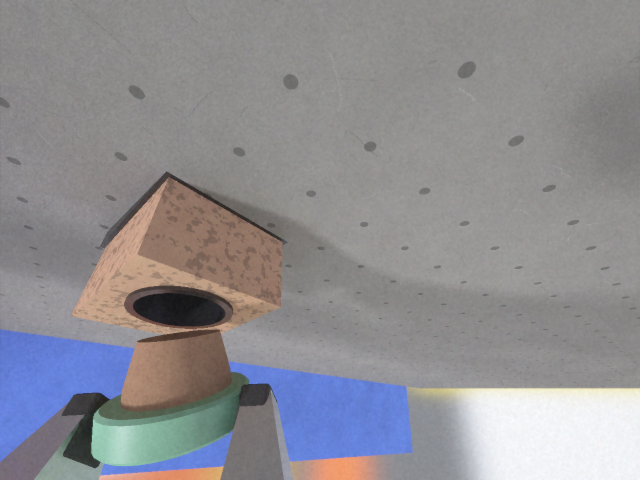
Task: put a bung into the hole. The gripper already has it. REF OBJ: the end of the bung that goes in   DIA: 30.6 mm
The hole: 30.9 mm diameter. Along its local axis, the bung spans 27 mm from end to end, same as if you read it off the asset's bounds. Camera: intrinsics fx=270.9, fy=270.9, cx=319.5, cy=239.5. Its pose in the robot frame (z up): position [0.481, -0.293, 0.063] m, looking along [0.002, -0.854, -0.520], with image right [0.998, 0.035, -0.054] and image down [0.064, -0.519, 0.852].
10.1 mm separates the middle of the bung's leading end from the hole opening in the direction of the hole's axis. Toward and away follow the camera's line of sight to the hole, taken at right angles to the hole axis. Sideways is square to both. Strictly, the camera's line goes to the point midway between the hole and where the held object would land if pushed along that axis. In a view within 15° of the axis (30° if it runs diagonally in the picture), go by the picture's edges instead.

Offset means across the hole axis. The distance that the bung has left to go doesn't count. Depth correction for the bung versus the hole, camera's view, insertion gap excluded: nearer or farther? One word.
farther

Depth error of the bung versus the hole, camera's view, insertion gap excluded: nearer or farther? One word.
nearer

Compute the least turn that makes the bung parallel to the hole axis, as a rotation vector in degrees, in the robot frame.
[-25, -3, 3]

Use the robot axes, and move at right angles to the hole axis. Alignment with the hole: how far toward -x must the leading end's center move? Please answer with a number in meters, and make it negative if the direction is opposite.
+0.0037

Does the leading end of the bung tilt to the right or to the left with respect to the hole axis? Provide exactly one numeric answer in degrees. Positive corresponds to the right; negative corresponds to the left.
-13.0

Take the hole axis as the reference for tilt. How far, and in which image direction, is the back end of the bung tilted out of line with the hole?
13.0° to the right

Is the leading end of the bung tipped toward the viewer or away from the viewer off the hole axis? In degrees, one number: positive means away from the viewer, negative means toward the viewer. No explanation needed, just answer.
-22.4

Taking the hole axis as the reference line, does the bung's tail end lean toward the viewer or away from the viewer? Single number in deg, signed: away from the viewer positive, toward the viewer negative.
+22.4
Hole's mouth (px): (181, 311)
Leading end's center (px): (180, 335)
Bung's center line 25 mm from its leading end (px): (180, 418)
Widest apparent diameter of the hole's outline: 93 px
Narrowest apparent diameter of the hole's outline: 32 px
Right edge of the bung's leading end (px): (219, 329)
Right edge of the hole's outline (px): (224, 316)
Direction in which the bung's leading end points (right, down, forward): [-0.09, -0.98, 0.19]
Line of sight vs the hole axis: 68.6 degrees
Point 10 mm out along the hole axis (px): (174, 339)
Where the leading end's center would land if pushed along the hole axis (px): (187, 306)
